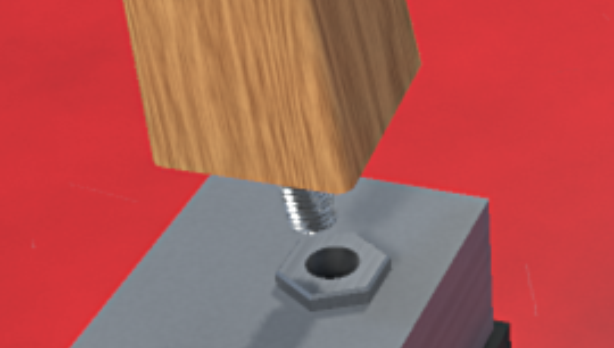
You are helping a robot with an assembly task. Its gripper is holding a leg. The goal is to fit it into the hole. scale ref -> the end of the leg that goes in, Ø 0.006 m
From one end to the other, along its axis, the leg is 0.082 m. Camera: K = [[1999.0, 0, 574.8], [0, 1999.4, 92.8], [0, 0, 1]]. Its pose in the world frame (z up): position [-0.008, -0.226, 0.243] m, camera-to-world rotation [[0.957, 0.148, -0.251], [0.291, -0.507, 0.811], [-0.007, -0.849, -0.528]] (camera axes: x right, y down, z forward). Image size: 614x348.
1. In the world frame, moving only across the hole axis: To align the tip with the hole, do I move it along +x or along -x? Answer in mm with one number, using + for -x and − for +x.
-2.0
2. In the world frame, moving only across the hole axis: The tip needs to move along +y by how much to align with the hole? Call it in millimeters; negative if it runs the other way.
0.0
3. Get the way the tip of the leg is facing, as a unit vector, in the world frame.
[0.02, 0.15, -0.99]
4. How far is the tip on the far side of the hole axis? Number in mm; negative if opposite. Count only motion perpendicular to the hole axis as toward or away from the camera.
0.9
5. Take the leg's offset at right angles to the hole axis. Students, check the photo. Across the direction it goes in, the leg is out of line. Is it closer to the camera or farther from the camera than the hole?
Farther
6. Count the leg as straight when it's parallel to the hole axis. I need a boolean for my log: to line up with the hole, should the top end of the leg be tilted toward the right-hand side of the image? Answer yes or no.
yes
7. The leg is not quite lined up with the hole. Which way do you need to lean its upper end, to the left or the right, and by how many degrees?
To the right, 5°
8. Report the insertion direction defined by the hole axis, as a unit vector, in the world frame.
[0.00, 0.00, -1.00]
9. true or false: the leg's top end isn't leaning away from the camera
true
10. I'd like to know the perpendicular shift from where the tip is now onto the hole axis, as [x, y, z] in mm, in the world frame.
[2.0, 0.0, 0.0]
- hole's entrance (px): x=332, y=262
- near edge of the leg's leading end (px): x=315, y=235
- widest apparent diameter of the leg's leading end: 49 px
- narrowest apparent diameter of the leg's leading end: 33 px
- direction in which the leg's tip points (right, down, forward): [0.07, 0.76, 0.64]
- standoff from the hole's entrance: 6.1 mm
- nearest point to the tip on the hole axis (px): x=329, y=221
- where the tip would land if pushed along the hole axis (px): x=317, y=259
